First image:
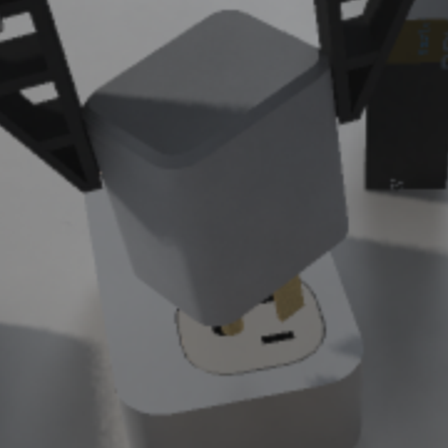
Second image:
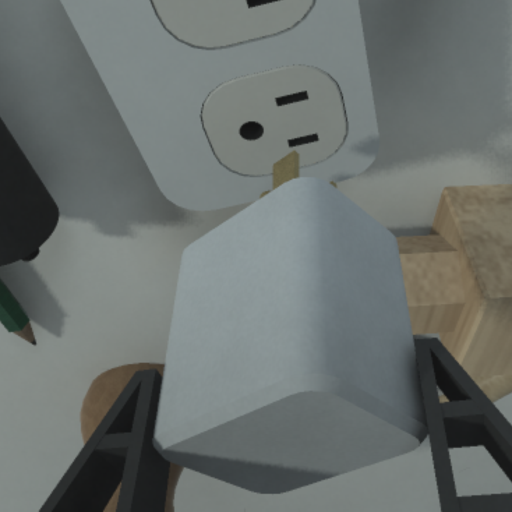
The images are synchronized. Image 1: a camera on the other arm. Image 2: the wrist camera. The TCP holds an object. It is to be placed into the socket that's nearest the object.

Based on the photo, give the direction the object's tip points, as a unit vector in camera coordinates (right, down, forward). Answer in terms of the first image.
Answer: [0.19, 0.60, 0.78]
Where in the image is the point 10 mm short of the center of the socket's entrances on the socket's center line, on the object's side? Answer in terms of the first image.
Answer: (247, 289)
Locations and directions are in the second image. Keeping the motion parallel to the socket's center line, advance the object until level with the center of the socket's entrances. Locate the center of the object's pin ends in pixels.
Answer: (283, 152)
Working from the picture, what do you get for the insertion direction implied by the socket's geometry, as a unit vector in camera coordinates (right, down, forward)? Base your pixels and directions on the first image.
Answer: [0.09, 0.62, 0.78]
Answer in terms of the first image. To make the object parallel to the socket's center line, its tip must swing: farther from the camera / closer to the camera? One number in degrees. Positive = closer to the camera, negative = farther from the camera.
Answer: 0.9
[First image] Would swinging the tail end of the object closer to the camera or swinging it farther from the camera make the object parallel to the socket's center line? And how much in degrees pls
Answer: farther, 0.9°
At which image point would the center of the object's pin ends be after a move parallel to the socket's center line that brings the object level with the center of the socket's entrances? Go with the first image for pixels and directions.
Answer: (256, 349)
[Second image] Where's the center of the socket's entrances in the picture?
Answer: (276, 125)
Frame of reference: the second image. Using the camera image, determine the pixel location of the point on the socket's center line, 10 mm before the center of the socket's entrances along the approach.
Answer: (279, 153)
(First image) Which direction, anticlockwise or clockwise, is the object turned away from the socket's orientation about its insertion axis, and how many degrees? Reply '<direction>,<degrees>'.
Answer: anticlockwise,30.3
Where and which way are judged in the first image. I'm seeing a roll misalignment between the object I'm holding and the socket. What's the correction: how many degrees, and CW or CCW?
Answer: 30.3° CW
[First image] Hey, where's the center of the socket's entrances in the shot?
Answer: (249, 322)
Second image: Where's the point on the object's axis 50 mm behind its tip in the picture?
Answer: (288, 395)
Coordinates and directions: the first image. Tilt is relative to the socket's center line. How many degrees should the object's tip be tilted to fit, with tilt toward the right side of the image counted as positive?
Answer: -5.6°
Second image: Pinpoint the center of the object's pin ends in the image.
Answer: (288, 184)
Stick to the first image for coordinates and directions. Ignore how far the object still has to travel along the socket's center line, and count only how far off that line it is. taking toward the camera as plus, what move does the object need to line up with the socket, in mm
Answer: -9 mm
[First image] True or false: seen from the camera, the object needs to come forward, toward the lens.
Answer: False
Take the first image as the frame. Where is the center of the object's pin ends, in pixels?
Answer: (253, 313)
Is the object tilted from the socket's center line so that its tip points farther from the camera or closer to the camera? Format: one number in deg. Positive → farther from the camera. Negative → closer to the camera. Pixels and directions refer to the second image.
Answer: -0.8
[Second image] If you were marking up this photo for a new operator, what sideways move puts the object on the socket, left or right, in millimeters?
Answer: Left, 1 mm
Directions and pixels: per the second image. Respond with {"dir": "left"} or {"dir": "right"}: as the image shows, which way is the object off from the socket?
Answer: {"dir": "right"}
